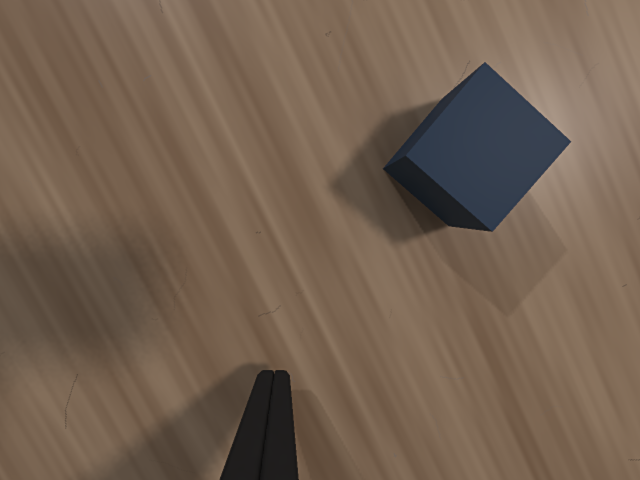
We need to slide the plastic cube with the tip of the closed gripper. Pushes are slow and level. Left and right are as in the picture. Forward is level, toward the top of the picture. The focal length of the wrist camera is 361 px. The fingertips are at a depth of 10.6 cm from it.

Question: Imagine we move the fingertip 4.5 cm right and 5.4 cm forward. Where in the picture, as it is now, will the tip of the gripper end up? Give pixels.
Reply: (432, 187)

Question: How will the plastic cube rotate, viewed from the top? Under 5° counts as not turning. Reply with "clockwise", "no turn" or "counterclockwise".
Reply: no turn

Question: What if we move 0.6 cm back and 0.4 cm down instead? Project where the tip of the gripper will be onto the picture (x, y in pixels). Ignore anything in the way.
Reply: (275, 387)

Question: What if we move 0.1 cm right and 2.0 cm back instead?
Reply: (279, 439)

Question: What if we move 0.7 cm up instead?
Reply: (271, 386)
